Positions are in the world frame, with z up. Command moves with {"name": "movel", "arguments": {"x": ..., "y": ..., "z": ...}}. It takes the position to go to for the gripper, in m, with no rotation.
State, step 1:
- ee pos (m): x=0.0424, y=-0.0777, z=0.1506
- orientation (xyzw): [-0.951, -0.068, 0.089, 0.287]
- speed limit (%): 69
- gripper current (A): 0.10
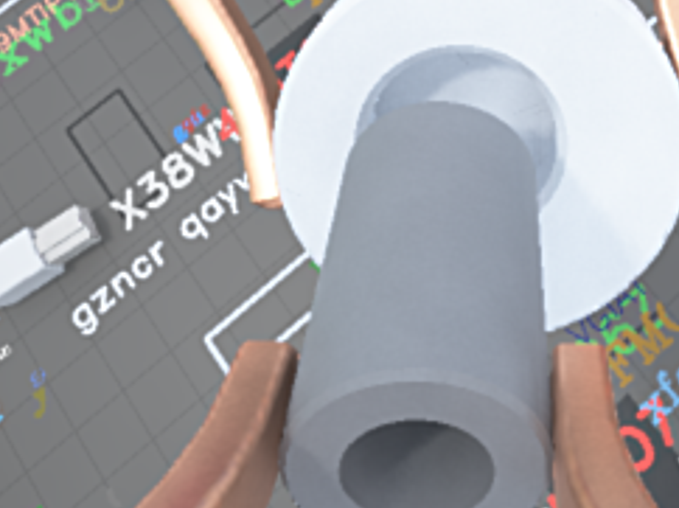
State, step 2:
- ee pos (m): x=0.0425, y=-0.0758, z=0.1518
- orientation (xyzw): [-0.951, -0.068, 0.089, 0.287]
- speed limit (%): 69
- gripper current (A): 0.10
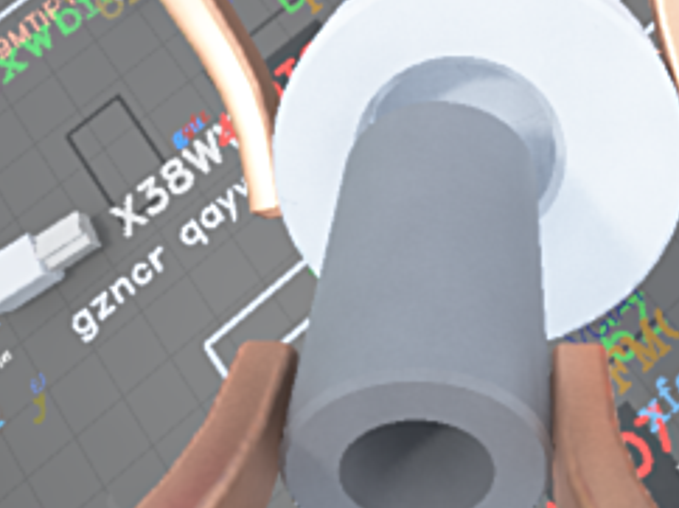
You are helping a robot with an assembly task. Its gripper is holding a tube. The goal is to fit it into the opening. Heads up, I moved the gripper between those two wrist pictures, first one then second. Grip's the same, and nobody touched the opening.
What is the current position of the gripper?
x=0.0425, y=-0.0758, z=0.1518

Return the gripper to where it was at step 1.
{"name": "movel", "arguments": {"x": 0.0424, "y": -0.0777, "z": 0.1506}}
